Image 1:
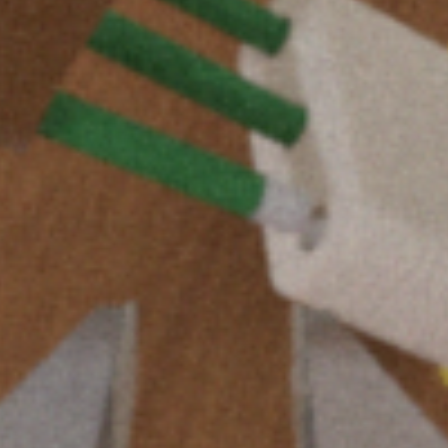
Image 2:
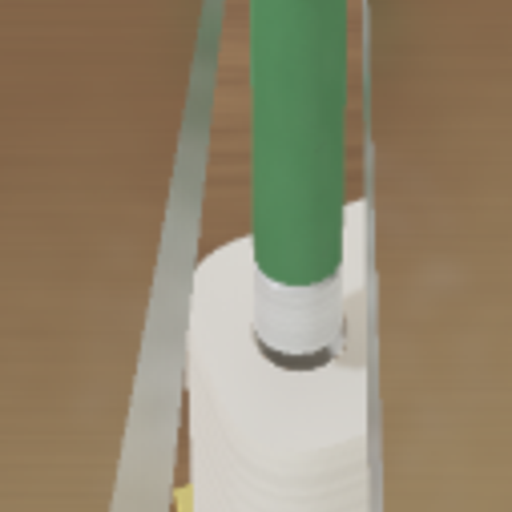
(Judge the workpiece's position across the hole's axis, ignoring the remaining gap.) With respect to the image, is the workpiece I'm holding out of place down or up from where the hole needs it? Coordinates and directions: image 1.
up
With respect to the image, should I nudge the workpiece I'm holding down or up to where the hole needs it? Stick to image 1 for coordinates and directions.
down
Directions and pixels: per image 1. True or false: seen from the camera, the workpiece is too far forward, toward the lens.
True
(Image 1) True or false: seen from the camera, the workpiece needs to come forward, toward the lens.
False
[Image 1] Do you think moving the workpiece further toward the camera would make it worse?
Yes
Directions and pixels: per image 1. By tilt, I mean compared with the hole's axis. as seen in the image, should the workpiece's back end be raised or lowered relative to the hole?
it should be raised.
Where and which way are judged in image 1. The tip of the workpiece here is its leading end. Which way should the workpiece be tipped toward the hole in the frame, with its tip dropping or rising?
dropping
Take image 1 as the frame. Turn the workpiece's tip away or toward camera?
away
